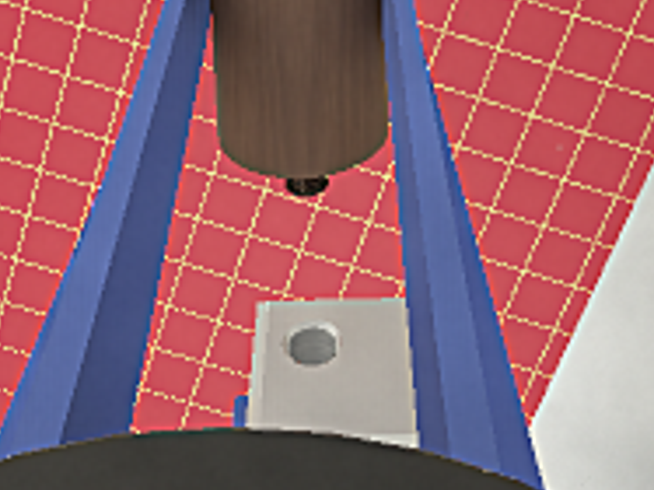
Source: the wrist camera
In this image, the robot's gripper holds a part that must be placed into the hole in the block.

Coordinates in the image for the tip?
x=306, y=184

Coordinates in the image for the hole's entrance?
x=312, y=342

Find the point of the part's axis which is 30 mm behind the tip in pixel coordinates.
x=298, y=33

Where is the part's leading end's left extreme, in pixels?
x=285, y=186

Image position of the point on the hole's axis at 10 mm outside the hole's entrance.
x=310, y=296

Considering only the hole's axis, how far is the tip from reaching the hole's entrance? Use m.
0.0244 m

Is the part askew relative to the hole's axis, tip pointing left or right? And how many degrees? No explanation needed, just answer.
right, 0.5°

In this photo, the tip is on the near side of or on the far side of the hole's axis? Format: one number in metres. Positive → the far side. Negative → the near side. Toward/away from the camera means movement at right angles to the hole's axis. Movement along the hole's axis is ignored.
0.0115

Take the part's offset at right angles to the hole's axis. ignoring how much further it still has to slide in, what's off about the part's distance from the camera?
it's too far
